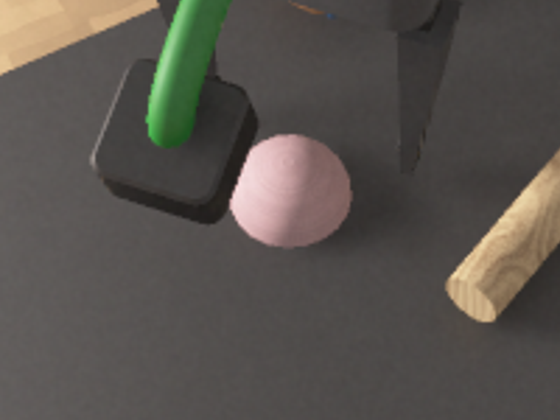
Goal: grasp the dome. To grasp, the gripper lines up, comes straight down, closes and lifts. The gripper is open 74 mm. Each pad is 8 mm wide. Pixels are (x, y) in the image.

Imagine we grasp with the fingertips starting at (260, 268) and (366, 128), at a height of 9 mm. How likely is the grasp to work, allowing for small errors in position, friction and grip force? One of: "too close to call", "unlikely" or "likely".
too close to call
